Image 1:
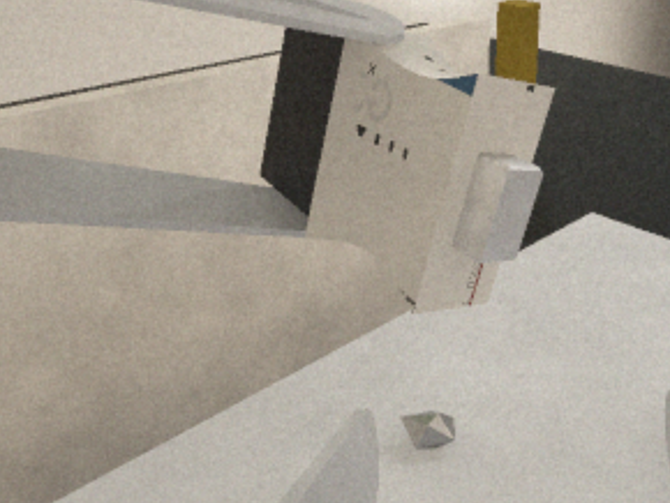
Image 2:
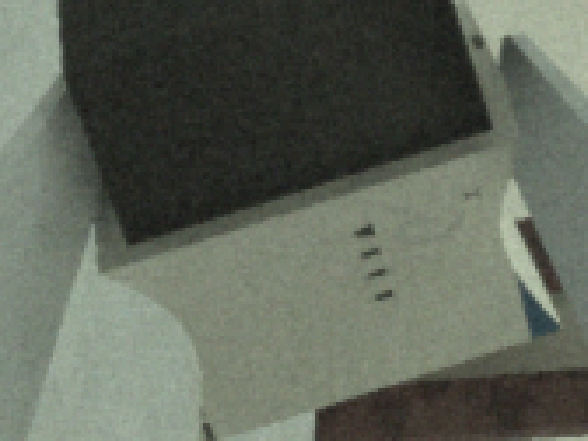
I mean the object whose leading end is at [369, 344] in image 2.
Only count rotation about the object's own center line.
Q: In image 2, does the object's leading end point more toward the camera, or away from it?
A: away
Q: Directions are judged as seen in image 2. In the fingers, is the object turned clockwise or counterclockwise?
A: counterclockwise
